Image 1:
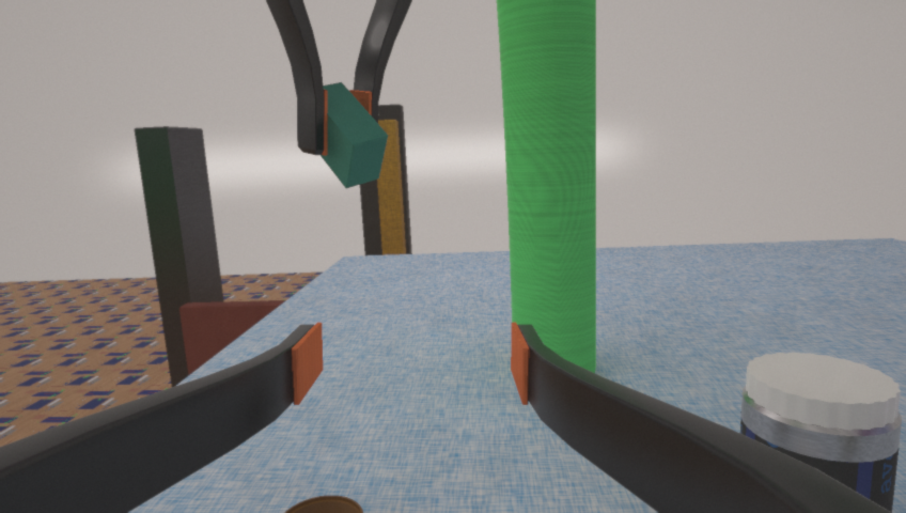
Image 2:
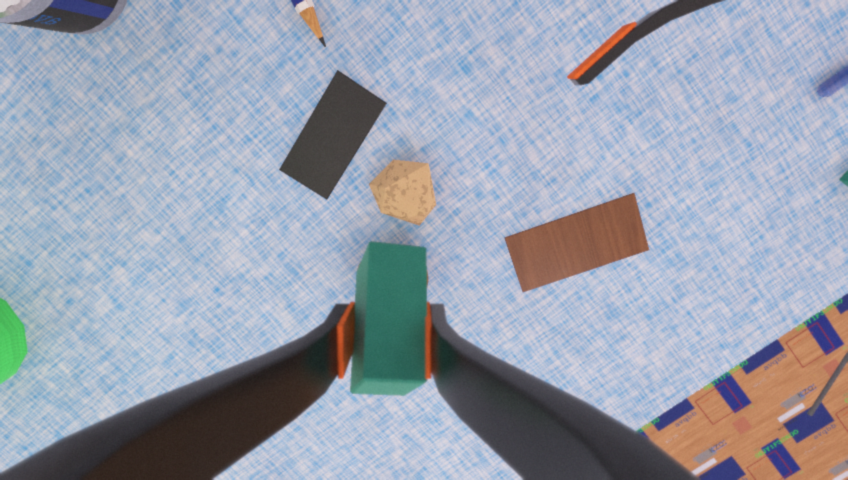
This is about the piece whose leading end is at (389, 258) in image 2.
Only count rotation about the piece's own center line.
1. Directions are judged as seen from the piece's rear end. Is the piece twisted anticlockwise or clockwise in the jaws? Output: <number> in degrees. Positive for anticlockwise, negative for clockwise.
-14.6
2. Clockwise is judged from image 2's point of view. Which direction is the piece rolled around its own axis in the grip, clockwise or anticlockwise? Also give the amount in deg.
clockwise, 14.6°
